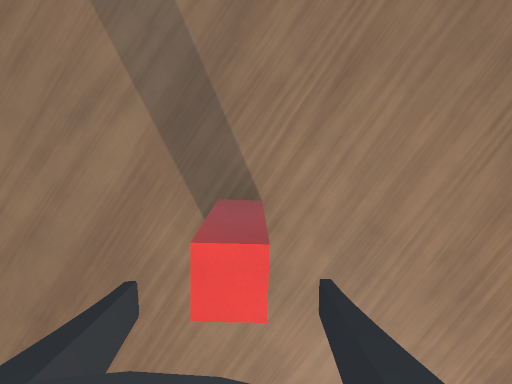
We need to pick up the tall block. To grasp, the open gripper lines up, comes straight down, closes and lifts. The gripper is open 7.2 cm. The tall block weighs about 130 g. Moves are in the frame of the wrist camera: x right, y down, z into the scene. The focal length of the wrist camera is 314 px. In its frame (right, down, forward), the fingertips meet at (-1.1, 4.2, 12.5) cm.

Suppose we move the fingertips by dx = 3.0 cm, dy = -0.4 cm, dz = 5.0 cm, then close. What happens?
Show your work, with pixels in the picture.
Open fingertips: (225, 260) and (354, 259)
Their height above the table: 7.6 cm
Way in: a finger hits the tall block at (219, 301).
Answer: A finger hits the tall block on the way in.
